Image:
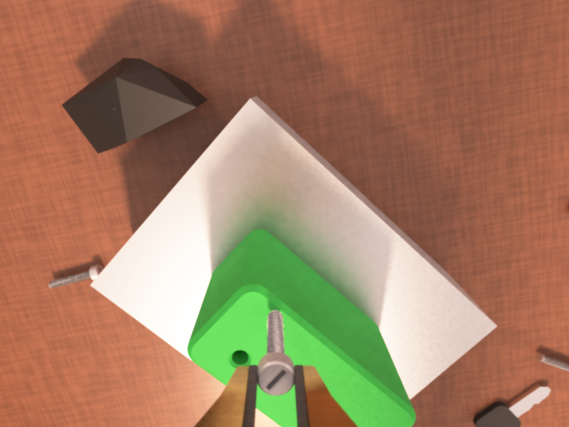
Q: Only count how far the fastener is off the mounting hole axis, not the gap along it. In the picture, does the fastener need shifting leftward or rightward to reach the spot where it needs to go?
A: It needs shifting leftward.
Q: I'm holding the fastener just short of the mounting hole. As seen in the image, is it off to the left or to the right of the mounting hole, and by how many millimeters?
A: To the right, 8.6 mm
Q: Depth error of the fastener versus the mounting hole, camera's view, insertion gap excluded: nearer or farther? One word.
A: nearer
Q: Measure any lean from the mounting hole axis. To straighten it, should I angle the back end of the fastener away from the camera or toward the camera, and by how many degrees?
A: Away from the camera, 5 degrees
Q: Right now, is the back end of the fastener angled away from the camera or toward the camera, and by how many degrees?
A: Toward the camera, 5 degrees
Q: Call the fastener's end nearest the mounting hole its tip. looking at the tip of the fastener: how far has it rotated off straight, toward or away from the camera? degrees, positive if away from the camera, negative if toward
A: +5°
